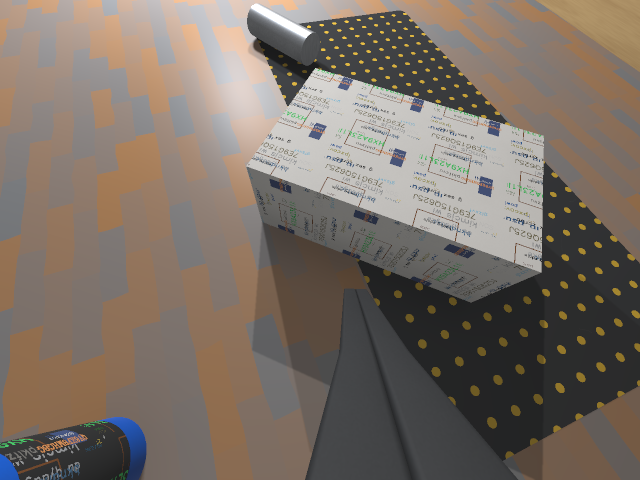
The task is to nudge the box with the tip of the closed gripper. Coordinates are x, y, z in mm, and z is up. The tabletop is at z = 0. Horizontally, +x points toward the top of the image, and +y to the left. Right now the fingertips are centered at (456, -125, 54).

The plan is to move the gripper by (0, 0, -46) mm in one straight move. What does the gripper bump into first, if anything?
Nothing

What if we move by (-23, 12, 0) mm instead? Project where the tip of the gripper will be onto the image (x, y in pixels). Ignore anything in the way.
(331, 340)

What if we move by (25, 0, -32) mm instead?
(344, 268)

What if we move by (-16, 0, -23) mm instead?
(349, 331)

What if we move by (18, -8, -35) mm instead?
(355, 279)

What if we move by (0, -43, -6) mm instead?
(432, 296)

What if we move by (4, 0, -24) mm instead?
(347, 296)

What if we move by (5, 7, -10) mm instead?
(338, 287)
